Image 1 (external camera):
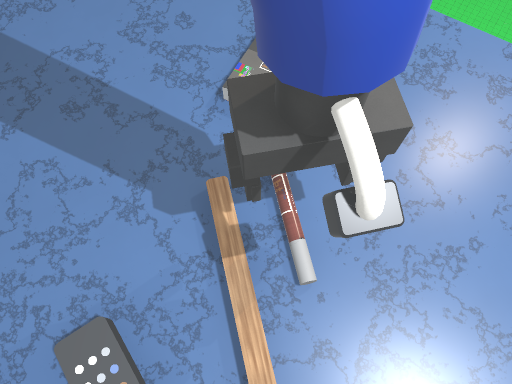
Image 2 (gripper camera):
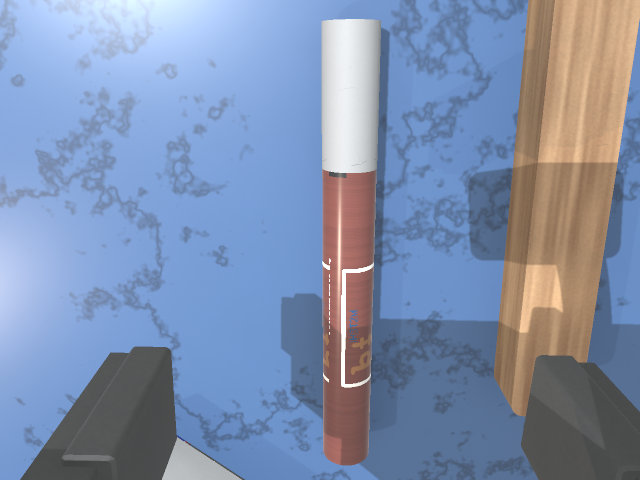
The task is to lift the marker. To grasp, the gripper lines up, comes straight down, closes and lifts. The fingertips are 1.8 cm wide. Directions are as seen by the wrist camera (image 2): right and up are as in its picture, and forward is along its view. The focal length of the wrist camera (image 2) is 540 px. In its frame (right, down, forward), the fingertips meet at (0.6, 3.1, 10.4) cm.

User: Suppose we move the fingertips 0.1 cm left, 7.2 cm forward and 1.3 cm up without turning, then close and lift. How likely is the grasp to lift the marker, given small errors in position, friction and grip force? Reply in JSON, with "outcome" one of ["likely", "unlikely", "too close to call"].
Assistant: {"outcome": "likely"}

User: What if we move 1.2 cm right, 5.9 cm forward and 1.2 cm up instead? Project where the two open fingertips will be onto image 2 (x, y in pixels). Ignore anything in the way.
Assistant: (268, 298) and (492, 303)

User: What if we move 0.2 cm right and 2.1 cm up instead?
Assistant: (186, 286) and (538, 294)

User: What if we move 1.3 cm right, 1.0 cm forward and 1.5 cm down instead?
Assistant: (247, 454) and (569, 460)
